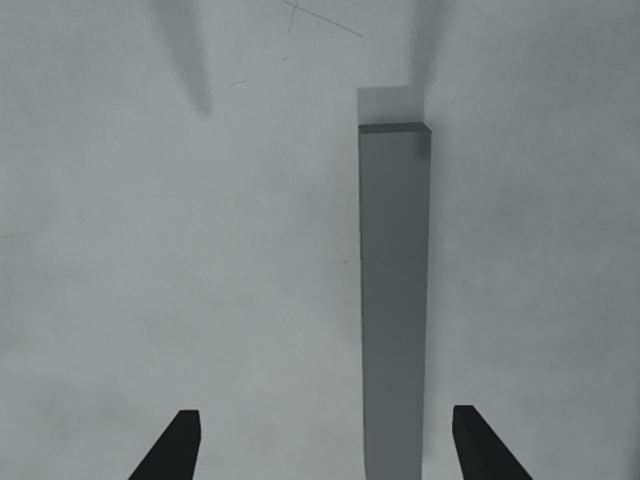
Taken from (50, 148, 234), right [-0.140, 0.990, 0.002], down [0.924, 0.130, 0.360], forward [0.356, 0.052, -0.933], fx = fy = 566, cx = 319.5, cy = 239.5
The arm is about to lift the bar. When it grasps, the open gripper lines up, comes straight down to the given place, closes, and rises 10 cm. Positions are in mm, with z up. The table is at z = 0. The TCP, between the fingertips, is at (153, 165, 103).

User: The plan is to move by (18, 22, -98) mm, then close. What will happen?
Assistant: It's held firmly, and lifts cleanly.

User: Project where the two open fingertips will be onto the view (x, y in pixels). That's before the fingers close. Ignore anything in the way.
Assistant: (288, 318) and (444, 315)

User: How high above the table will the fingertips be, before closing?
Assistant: 5 mm

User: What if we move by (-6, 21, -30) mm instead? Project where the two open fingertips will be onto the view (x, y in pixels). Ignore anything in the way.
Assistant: (283, 354) and (498, 351)

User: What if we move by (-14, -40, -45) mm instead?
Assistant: (112, 289) and (318, 285)

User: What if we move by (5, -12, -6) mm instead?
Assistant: (163, 417) and (405, 413)
